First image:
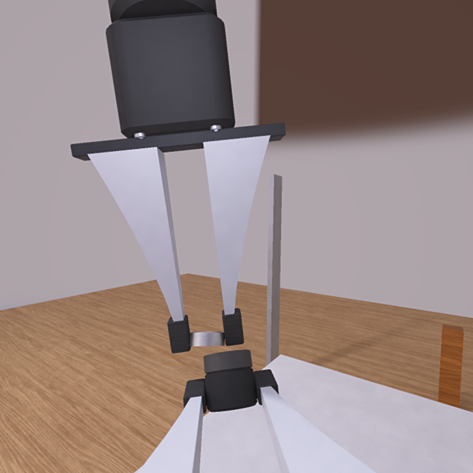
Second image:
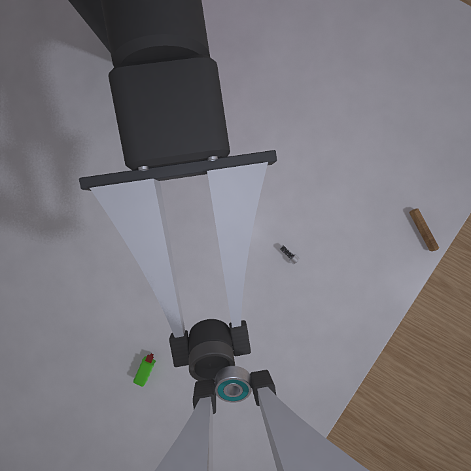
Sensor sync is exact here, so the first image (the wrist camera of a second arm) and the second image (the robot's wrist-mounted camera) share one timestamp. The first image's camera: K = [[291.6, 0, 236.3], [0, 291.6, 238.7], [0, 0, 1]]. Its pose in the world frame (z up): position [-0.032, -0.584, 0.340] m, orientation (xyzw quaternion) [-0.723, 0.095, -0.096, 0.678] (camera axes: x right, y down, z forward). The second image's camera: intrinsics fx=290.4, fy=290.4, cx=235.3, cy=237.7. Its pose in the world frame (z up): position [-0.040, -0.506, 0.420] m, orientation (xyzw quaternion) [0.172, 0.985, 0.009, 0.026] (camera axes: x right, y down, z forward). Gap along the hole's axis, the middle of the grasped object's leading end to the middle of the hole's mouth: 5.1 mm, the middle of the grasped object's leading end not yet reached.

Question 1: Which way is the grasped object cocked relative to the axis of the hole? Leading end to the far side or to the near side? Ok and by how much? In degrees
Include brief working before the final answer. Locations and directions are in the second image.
If it were straight, the grasped object would be seen about 56° from end-on
It's seen about 51° from end-on
Its tail end leans 56 - 51 = 5° to the near side, so its leading end points to the far side
So: far side, 5°
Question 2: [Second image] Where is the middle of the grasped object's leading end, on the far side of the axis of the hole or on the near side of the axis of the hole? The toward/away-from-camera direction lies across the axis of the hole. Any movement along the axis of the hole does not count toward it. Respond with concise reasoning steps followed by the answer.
The second image: leading end at (233, 378), hole at (212, 368)
The first image: leading end at (207, 345), hole at (227, 353)
Let g be the gap along the axis, d the offset away from the second image's camera, and s the offset to the right in the second image
s ≈ 10.0 mm
In the second image it looks 5.7 mm out along the axis: 0.81 g + 0.58 d - 0.02 s = 5.7
In the first image it looks 4.8 mm out along the axis: 1.0 g - 0.08 d - 0.01 s = 4.8
Solving: g = 5.1 mm, d = 3.0 mm
So: far side
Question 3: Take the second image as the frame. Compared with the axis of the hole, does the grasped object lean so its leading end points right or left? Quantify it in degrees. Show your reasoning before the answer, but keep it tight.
Leading end at (233, 378)
10 mm back along its center line: (233, 396)
If it were straight, that would be at (235, 398)
The difference has a component of 2.6 px left
At about 2.12 px/mm, that's 2.6 / 2.12 = 1.2 mm
Its tail end leans asin(1.2 / 10) = 7° that way, so its leading end points right
So: right, 7°
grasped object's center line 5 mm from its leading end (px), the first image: (207, 335)
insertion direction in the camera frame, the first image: [0.13, 0.89, -0.43]
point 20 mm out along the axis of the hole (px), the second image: (214, 408)
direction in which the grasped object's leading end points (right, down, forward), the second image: [-0.01, -0.42, 0.91]
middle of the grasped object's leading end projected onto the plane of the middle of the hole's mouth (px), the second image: (231, 369)
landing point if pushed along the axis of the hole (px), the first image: (208, 356)
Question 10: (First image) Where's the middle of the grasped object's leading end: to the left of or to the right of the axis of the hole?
left
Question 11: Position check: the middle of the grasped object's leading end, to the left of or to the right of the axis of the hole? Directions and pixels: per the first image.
left
